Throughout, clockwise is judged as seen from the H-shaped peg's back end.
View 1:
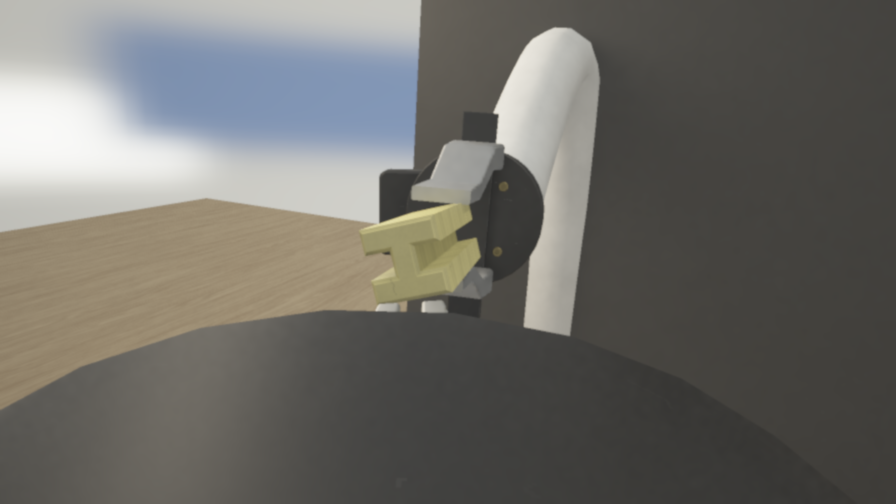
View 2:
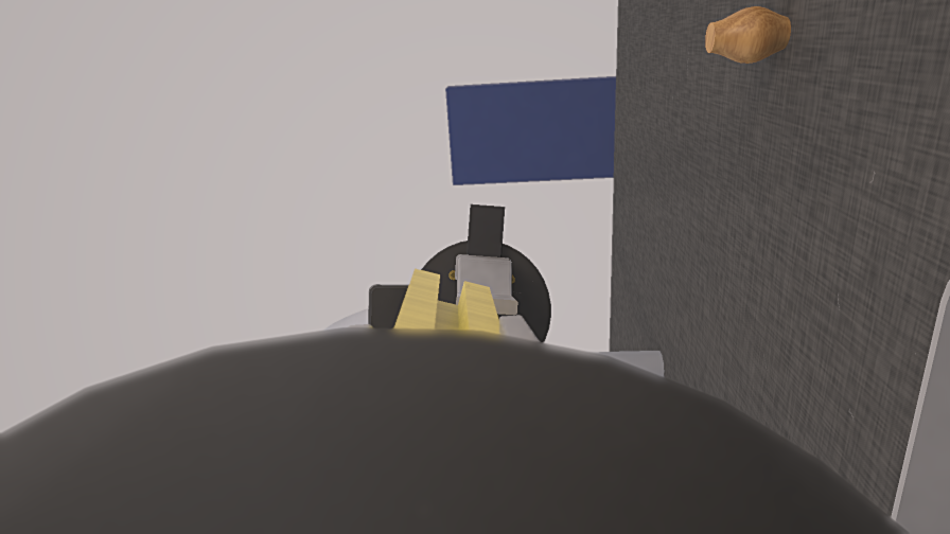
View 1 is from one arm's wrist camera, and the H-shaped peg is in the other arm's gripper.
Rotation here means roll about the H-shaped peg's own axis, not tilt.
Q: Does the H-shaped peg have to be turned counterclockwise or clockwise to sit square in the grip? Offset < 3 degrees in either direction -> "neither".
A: Counterclockwise
